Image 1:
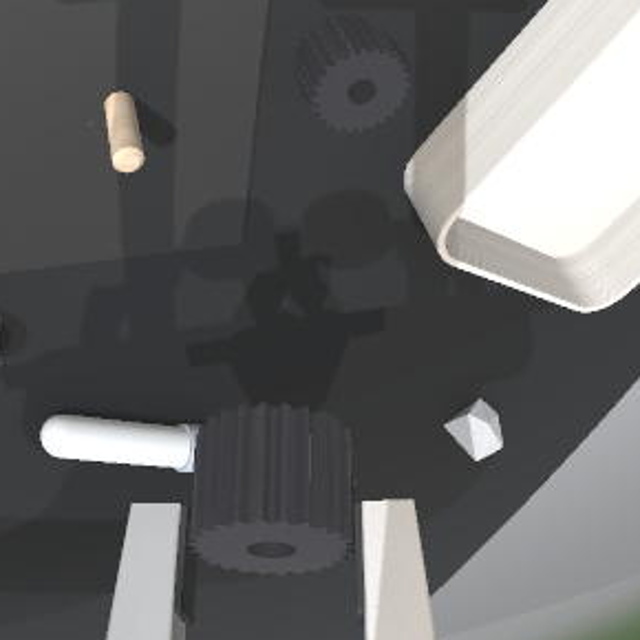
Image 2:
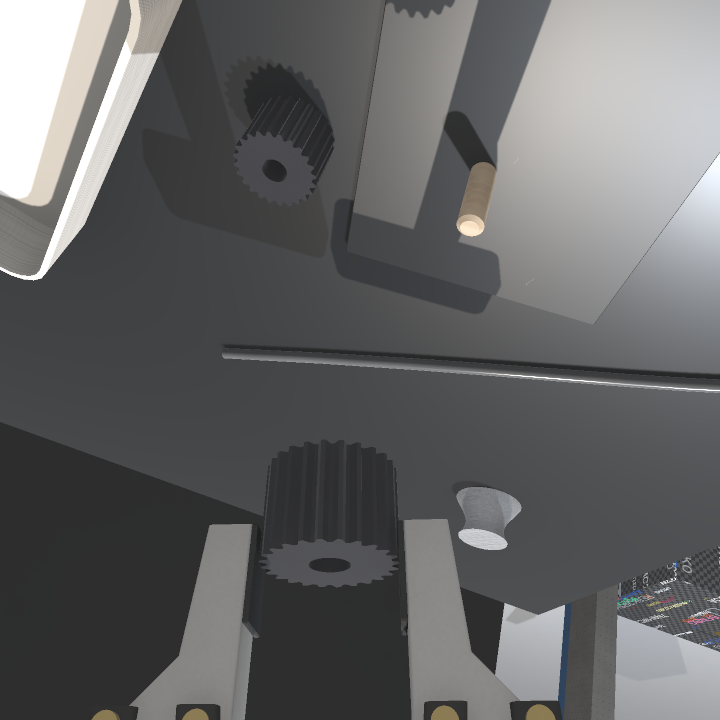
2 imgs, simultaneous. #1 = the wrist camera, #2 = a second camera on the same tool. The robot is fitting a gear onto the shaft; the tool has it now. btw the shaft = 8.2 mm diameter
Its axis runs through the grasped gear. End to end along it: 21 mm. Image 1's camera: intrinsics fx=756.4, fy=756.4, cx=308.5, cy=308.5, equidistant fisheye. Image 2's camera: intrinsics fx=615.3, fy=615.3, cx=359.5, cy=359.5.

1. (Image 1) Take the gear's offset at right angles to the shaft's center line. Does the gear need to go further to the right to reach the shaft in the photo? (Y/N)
N
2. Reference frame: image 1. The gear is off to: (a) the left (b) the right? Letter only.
b
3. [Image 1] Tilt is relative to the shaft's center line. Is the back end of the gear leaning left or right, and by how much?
Left, 16°
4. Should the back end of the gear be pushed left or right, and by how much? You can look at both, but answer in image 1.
Right, 16°
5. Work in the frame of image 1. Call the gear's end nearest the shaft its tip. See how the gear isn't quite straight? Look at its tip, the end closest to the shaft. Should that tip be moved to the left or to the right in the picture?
Left
